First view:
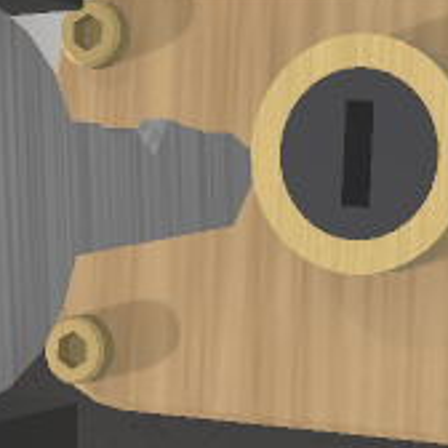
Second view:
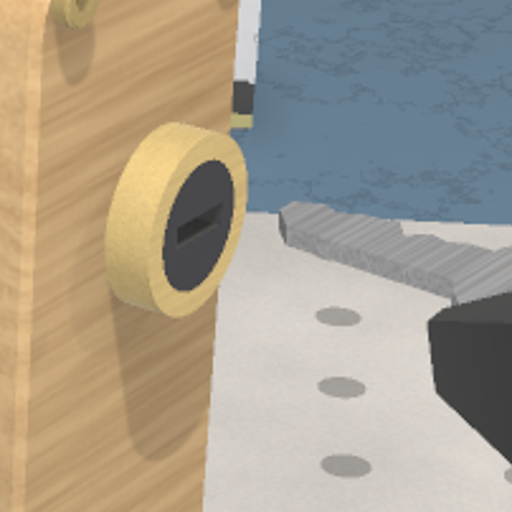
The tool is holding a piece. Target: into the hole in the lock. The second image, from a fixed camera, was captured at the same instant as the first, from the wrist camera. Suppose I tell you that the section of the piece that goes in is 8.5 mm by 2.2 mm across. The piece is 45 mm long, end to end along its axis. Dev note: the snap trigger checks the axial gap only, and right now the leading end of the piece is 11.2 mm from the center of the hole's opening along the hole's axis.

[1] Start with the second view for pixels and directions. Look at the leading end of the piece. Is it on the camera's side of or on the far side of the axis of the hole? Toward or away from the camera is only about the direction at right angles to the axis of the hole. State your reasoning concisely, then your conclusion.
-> The second view: tip at [286, 214], hole at [198, 226]
The first view: tip at [239, 167], hole at [357, 153]
Let g be the gap along the axis, d the offset away from the second view's camera, and s the offset downward in the second view
s ≈ -3.6 mm
In the second view it looks 8.3 mm out along the axis: 0.89 g + 0.46 d = 8.3
In the first view it looks 1.9 mm across the axis (down is positive): -0.92 d + 0.38 s = 1.9
Solving: g = 11.2 mm, d = -3.6 mm
So: Camera's side
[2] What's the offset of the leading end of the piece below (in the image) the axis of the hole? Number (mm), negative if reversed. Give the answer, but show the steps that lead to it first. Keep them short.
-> Tip at [286, 214], hole at [198, 226]
Gap along the axis ≈ 11.2 mm
Pushed straight in, it lands at [193, 189]
Its miss has a component of 33.8 px up in the image
Scale that way ≈ 9.52 px/mm
Offset = 33.8 / 9.52 = 3.6 mm
So: -3.6
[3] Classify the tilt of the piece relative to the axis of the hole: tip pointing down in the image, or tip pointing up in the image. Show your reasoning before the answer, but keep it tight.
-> Tip at [286, 214]
20 mm back along its center line: [452, 268]
If it were straight, that would be at [461, 262]
The difference has a component of 7.9 px down in the image
At about 10.17 px/mm, that's 7.9 / 10.17 = 0.8 mm
Its tail end leans asin(0.8 / 20) = 2° that way, so its tip points up in the image
So: Up
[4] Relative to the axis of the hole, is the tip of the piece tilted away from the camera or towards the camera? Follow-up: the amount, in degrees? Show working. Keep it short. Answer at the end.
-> If it were straight, the piece would be seen about 64° from end-on
It's seen about 60° from end-on
Its tail end leans 64 - 60 = 4° towards the camera, so its tip points away from the camera
So: Away, 4 deg
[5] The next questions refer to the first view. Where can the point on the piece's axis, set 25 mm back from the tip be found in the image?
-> [30, 191]
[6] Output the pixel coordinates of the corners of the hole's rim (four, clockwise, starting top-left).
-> [346, 100], [374, 100], [369, 207], [341, 206]
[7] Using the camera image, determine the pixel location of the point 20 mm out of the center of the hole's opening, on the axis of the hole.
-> [236, 142]
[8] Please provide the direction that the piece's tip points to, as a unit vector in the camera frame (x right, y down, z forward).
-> [0.32, -0.06, 0.95]
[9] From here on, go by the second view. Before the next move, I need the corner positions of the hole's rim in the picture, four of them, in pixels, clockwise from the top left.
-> [177, 227], [221, 202], [219, 224], [176, 250]
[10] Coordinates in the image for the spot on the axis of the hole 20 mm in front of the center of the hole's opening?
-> [364, 272]
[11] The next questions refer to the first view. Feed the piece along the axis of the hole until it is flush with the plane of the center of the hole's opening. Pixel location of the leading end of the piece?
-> [306, 171]
